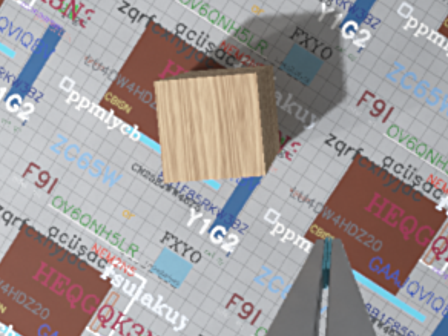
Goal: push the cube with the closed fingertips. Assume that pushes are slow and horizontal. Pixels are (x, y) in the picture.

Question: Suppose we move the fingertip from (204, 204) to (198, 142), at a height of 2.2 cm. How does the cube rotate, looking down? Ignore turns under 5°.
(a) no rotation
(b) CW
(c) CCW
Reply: b
